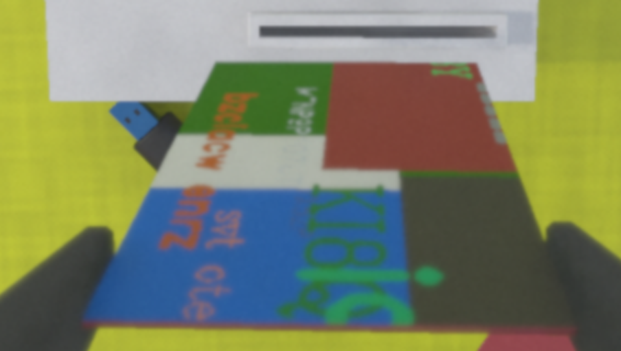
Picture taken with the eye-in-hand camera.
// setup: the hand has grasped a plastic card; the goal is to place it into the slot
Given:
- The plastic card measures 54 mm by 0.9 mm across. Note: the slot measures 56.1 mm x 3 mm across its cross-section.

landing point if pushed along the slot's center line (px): x=343, y=39
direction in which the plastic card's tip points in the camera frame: [0.03, -0.25, 0.97]
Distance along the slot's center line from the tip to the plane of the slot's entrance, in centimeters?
Hard to tell when looking along the axis: roughly 1.80 to 3.90 cm. A look from the side would settle it.
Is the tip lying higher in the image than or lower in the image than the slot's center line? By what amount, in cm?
0.19 cm lower
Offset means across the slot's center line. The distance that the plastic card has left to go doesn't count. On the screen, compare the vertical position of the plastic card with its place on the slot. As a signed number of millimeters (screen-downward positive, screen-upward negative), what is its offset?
+1.9 mm
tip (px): x=345, y=63
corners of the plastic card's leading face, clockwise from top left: x=222, y=60, x=470, y=62, x=469, y=66, x=222, y=64
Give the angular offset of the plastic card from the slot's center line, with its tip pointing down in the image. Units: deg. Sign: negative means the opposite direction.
-6.2
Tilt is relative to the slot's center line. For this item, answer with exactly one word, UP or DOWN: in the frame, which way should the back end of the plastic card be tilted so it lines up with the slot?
UP
